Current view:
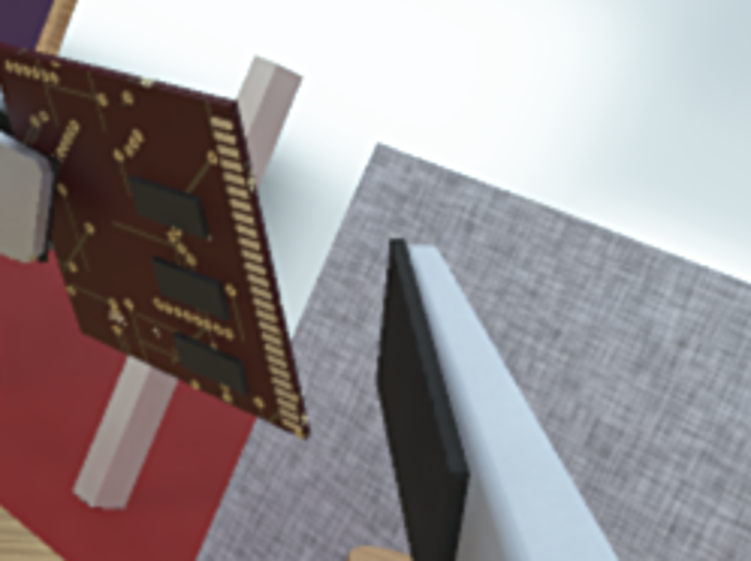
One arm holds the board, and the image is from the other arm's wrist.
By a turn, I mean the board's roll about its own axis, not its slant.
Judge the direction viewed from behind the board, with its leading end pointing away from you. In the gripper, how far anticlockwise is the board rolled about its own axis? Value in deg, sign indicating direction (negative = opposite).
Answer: -25
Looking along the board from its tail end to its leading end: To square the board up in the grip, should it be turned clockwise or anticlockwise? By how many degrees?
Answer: Anticlockwise, 25°
